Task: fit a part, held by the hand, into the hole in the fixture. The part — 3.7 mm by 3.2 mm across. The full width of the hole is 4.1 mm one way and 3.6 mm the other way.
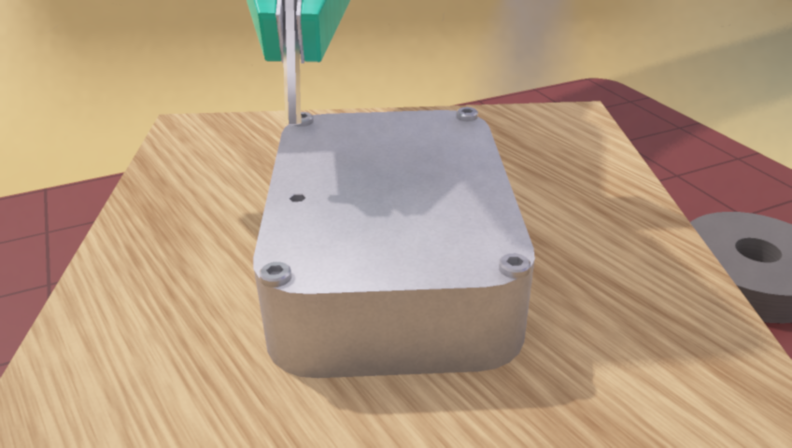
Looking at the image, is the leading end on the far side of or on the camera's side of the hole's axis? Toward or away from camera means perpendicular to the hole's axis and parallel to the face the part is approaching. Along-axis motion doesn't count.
far side
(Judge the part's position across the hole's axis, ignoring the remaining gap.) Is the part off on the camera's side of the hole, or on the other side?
the other side
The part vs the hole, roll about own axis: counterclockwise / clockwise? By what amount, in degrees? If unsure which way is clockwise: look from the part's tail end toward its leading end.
Unclear from this view: probably between 11.0° clockwise and 19.0° counterclockwise. I'd look again from closer, or from another side.
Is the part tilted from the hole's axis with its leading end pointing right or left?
left
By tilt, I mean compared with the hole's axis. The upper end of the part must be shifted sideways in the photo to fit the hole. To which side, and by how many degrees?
Left, 4.7°
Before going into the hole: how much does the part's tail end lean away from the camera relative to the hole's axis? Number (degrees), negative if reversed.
16.5
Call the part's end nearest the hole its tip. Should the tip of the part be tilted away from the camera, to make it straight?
Yes
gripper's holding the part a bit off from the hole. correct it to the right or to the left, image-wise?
to the left
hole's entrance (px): (297, 197)
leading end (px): (293, 124)
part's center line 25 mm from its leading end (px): (290, 13)
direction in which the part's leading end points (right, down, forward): [-0.02, 0.96, 0.28]
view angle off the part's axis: 81.8°
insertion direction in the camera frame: [0.01, 0.83, 0.55]
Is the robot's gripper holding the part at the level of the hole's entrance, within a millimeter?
no
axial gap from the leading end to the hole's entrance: 16.6 mm
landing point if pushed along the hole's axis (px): (299, 184)
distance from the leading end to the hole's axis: 6.1 mm
